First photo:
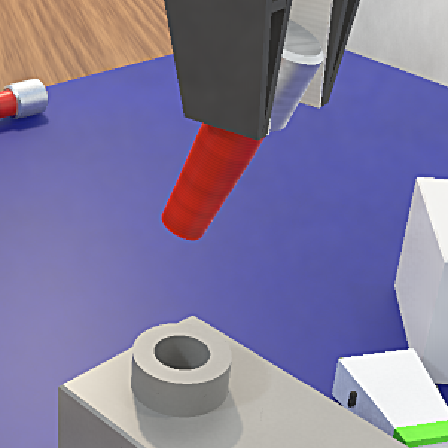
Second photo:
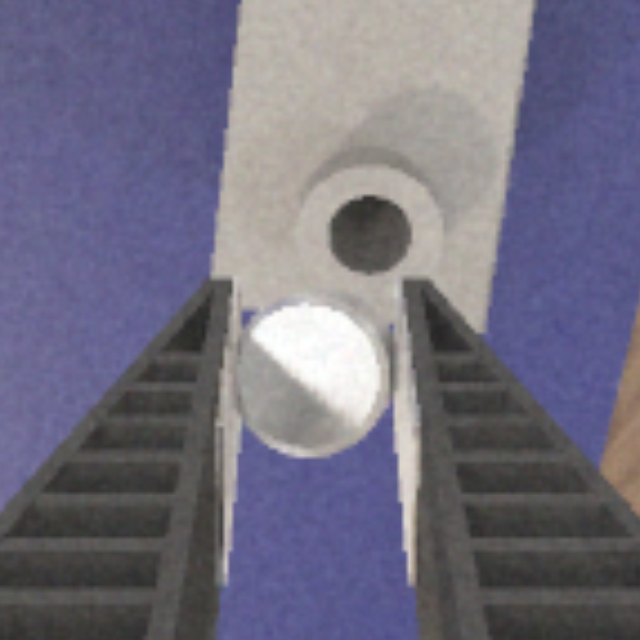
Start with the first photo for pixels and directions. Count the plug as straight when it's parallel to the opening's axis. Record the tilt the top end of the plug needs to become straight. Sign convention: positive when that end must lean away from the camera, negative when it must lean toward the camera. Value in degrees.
6°
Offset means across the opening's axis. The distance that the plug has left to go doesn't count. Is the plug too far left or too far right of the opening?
left
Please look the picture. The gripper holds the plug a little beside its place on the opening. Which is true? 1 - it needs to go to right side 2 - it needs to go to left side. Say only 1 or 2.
1
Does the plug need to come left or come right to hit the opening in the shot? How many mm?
Right, 2 mm
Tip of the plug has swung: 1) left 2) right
1
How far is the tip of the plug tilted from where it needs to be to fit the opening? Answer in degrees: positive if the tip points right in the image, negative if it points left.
-20°
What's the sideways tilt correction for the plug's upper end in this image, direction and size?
Left, 20°
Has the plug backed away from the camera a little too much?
Yes
